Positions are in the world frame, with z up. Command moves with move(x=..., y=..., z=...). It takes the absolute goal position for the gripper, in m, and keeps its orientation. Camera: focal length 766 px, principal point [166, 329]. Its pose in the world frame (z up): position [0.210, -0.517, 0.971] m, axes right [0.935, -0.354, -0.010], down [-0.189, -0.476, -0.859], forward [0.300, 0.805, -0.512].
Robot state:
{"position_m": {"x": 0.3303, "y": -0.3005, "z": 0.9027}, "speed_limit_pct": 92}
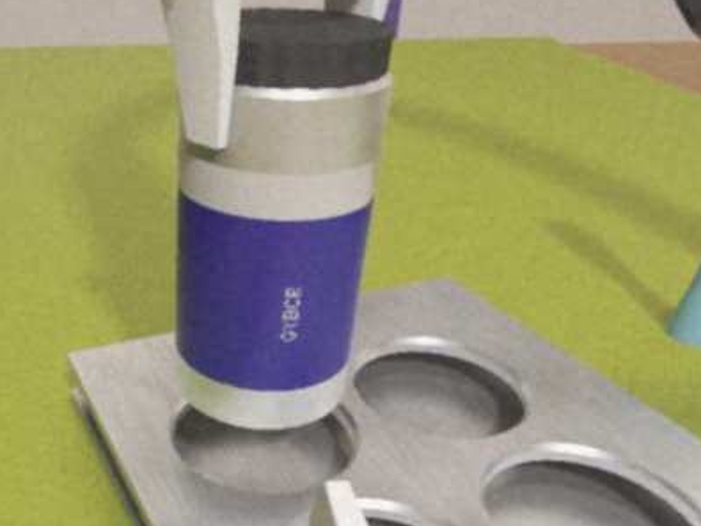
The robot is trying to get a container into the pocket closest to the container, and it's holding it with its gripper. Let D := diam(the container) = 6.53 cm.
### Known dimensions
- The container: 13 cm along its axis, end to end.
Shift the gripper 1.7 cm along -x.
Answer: move(x=0.3133, y=-0.3005, z=0.9027)
